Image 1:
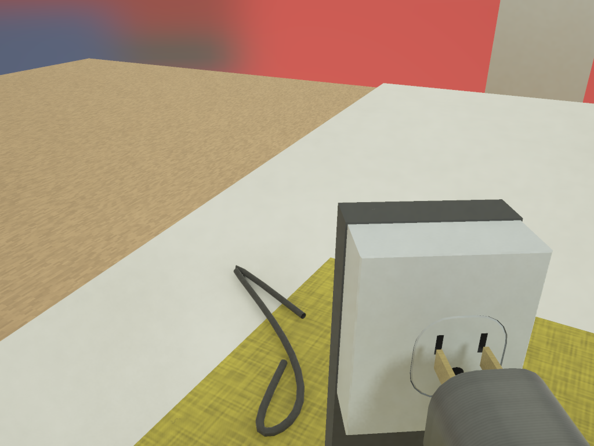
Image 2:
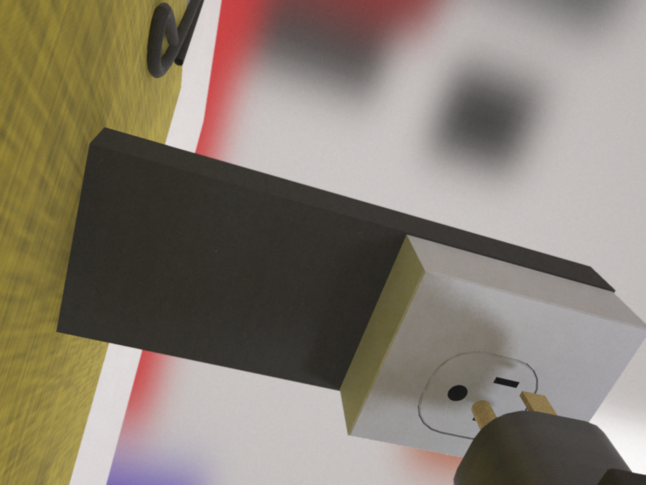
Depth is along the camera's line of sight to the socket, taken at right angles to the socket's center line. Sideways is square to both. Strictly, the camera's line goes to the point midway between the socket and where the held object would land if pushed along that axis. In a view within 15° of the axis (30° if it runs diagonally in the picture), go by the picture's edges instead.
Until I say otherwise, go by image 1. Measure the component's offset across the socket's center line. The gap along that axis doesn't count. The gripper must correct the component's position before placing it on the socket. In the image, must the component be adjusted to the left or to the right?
To the right

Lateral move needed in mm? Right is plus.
2 mm

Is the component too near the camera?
Yes
